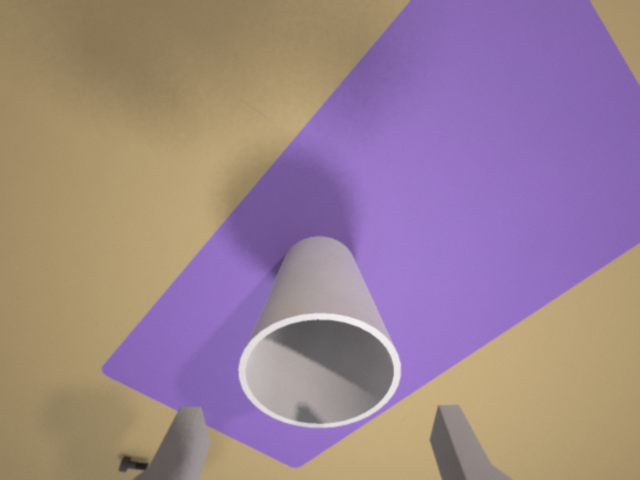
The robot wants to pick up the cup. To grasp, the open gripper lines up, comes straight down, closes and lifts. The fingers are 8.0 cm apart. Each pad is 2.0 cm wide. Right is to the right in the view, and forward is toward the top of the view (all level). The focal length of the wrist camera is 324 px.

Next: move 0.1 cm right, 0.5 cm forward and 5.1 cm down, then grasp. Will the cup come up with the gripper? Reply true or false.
false
